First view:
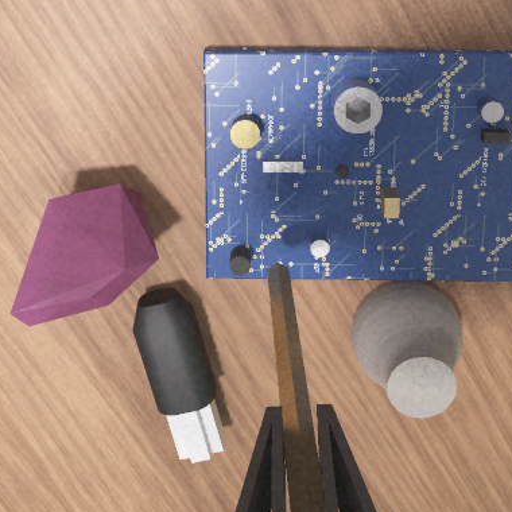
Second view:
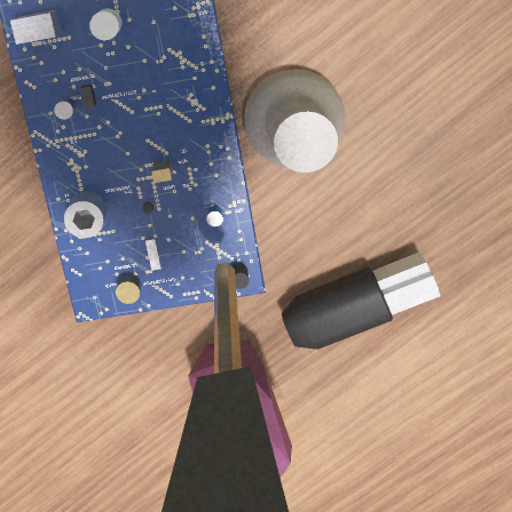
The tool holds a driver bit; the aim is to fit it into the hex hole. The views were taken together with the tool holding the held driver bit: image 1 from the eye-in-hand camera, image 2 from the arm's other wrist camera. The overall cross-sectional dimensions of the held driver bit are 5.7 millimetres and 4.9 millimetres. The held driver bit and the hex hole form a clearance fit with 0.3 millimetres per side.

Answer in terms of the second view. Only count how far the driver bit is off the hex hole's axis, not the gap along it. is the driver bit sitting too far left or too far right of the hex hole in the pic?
too far right

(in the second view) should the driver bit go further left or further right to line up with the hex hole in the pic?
further left

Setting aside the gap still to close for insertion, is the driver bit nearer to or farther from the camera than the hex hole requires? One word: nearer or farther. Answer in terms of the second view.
farther

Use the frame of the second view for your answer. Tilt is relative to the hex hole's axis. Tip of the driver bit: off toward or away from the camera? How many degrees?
Away, 3°

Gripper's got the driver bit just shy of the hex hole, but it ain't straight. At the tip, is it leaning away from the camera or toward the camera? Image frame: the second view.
Away
